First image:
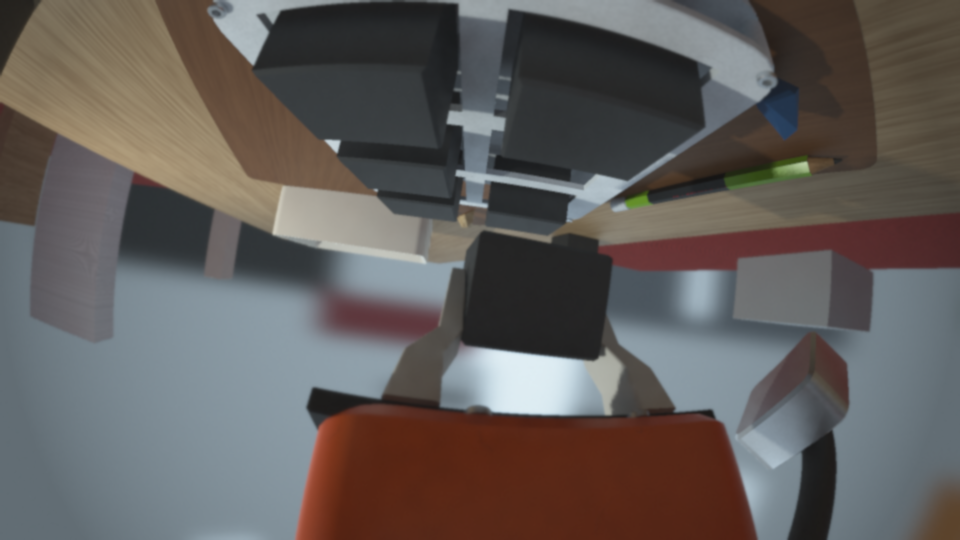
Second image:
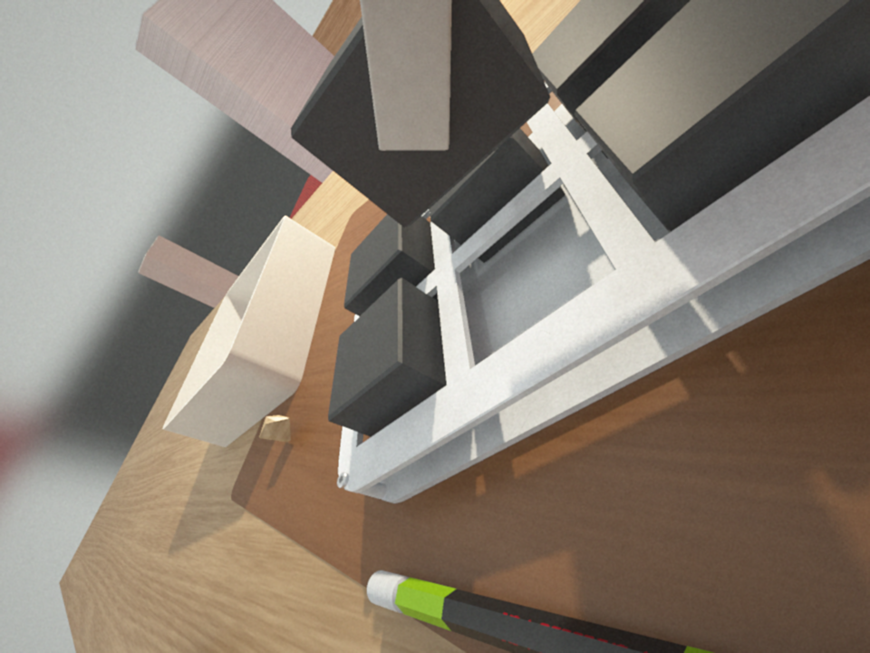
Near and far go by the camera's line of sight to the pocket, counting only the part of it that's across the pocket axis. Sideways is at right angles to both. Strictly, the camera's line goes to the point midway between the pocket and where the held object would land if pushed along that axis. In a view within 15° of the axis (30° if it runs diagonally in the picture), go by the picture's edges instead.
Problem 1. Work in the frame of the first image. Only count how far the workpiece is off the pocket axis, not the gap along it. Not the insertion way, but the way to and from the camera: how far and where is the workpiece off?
17 mm too close to the camera
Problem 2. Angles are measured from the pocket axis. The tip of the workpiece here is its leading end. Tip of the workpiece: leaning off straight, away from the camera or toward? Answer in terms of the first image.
Away
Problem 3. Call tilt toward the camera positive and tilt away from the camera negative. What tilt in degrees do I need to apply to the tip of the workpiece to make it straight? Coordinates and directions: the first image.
+2°
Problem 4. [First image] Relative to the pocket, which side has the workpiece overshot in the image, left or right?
Left
